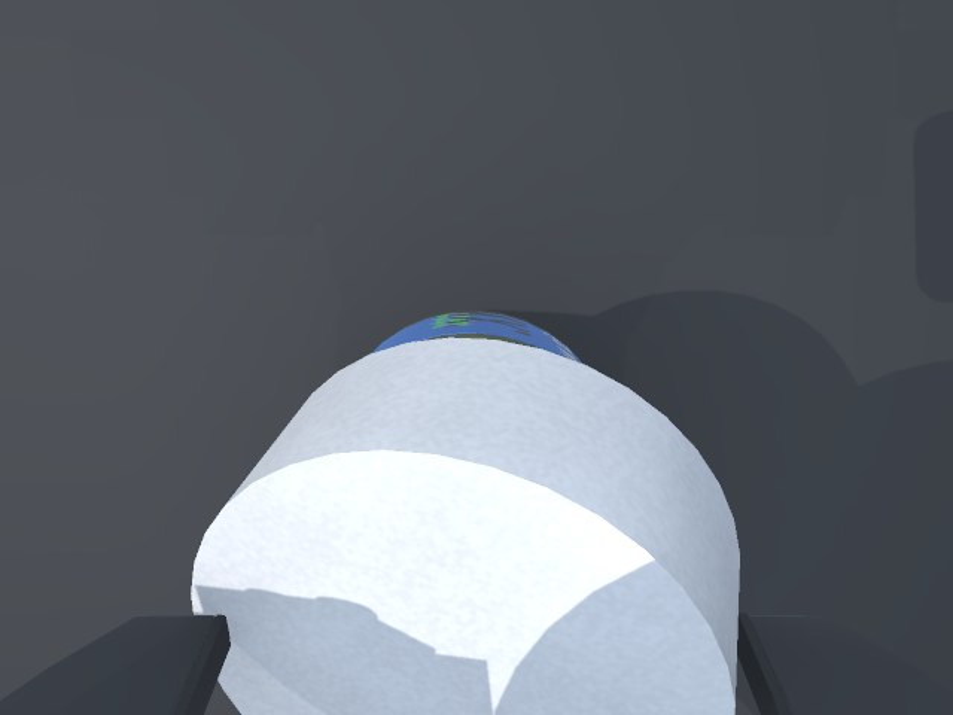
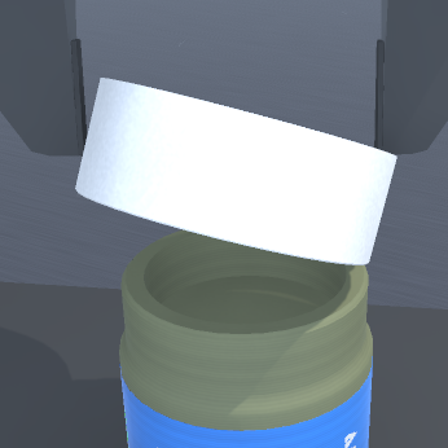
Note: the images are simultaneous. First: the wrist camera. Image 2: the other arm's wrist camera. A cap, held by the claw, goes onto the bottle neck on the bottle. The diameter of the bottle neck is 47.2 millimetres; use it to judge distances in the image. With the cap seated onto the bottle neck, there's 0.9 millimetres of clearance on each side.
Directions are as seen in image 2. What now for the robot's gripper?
Tilt the cap's rear end 15° left and 21° toward the camera, pivoting on its leading end. Shift the cap 4 mm right and 5 mm away from the camera. Then push it straight on.
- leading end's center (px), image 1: (495, 543)
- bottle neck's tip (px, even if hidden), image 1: (467, 546)
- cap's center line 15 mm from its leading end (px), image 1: (459, 642)
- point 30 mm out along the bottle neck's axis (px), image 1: (461, 660)
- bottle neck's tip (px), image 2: (245, 271)
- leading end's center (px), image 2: (224, 225)
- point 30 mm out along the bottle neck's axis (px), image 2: (242, 121)
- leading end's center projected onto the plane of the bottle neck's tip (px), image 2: (226, 284)
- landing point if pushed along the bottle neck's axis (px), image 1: (494, 509)
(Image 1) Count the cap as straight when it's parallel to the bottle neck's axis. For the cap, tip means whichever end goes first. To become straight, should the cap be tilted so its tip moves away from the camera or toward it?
It should be tilted so its tip moves away from the camera.
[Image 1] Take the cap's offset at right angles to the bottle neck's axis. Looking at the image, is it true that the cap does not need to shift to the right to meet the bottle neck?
Yes
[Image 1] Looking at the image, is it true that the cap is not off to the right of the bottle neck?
No
